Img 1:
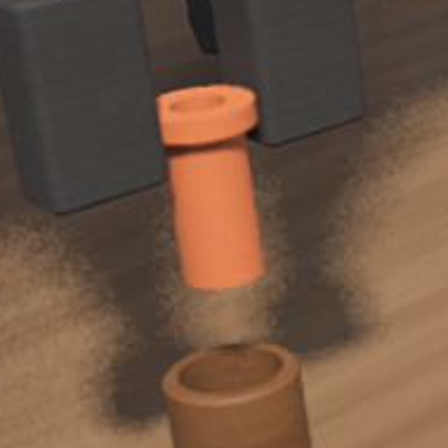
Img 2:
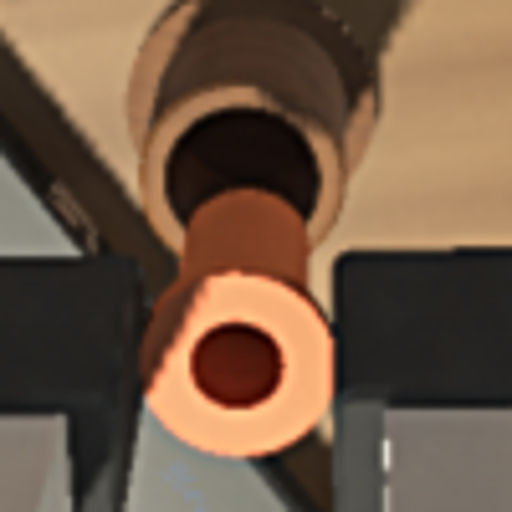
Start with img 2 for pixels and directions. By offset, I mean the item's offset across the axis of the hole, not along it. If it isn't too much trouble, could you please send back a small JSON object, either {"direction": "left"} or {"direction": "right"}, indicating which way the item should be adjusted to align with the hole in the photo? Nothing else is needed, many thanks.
{"direction": "left"}
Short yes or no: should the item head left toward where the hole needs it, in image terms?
Yes
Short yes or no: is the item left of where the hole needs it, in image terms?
No
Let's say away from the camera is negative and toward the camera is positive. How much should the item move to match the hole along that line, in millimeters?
+0.6 mm
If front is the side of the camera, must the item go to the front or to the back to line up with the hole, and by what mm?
To the front, 0.6 mm.
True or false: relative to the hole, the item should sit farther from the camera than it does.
False
